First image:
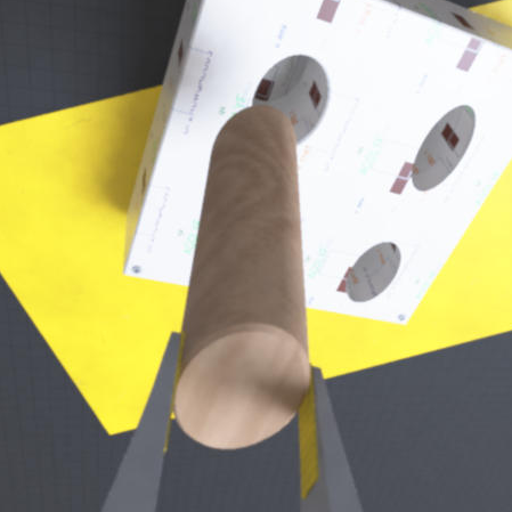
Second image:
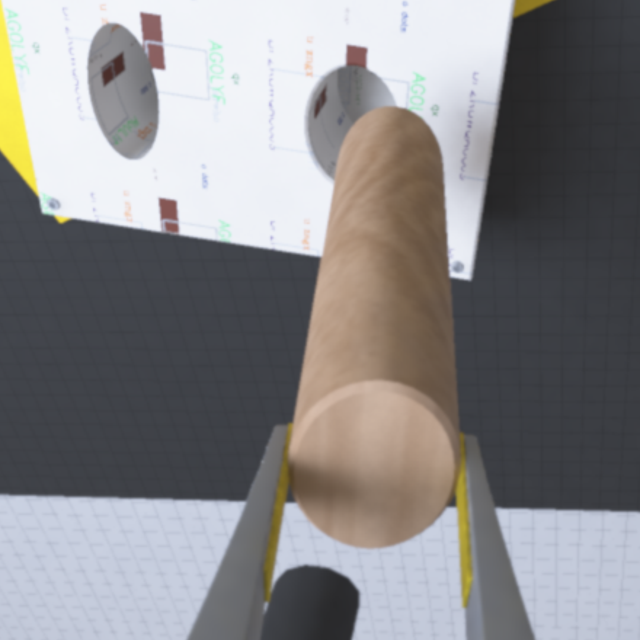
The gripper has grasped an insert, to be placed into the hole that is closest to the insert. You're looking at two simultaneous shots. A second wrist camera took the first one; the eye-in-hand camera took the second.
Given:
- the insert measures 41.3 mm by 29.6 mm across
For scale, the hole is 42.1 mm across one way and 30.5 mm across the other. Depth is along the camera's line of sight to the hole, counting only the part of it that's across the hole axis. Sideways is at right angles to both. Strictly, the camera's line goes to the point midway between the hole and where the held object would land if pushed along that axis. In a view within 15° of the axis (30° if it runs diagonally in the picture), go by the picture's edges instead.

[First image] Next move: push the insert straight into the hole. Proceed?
No. Tilt the insert's back end 7° to the right and 5° further from the camera, pivoting on its leading end. Shift the insert 19 mm to the right and 4 mm further from the camera. Then guide it straight in.

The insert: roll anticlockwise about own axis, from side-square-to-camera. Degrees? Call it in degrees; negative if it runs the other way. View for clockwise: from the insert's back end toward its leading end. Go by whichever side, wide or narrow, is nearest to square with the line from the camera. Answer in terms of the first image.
-16
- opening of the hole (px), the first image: (289, 104)
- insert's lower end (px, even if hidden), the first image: (253, 155)
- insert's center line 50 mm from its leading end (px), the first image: (248, 233)
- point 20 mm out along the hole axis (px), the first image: (297, 127)
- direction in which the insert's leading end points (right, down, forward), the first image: [-0.05, -0.60, 0.80]
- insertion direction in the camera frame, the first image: [-0.18, -0.63, 0.76]
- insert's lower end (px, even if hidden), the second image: (390, 174)
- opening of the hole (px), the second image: (353, 130)
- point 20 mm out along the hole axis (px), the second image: (340, 156)
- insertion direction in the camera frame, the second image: [0.09, -0.58, 0.81]
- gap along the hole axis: 39 mm
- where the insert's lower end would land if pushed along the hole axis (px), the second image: (410, 120)
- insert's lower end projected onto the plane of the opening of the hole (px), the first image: (242, 106)
